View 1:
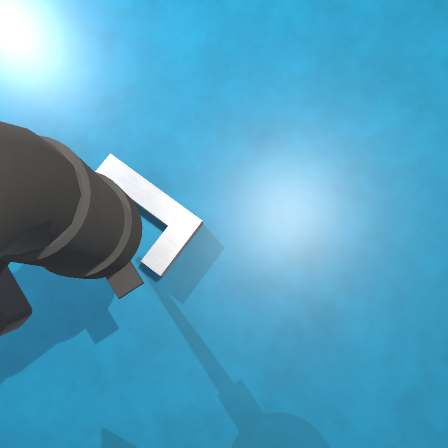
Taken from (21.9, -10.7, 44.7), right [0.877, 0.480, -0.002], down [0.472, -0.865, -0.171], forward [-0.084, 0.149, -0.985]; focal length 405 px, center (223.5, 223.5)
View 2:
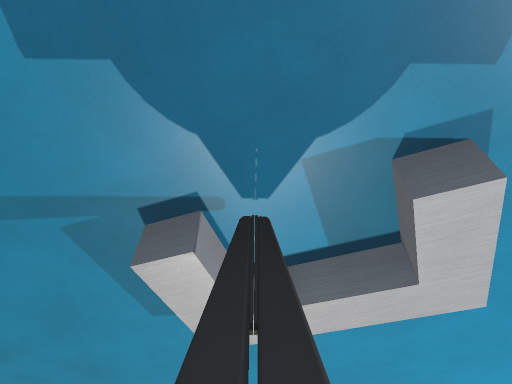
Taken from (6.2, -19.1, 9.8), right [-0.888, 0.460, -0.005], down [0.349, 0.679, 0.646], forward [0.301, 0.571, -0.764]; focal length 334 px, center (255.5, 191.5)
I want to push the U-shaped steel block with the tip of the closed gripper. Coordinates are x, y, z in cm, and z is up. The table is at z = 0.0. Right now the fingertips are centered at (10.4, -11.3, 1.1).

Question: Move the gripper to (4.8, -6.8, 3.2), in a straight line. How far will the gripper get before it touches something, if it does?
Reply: All the way

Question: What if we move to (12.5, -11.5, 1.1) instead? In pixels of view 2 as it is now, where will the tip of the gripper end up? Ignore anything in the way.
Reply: (204, 235)
